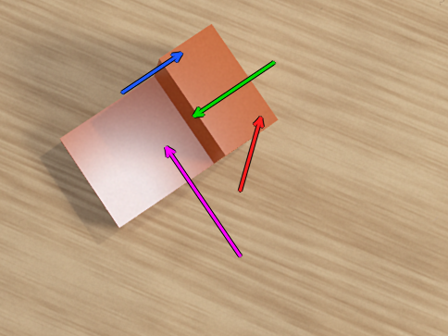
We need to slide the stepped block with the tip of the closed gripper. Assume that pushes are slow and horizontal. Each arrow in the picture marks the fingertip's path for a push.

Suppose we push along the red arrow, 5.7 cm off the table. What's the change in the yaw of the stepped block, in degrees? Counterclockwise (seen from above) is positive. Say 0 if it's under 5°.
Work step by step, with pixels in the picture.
The push goes from (240, 190) to (260, 118).
In the picture, it goes mostly up.
The center of mass is at (185, 117). Projected to the push's height, it's at (190, 109).
The push's line passes right of the center of mass.
Pushing up, right of the center of mass, turns it counterclockwise.
Answer: 16
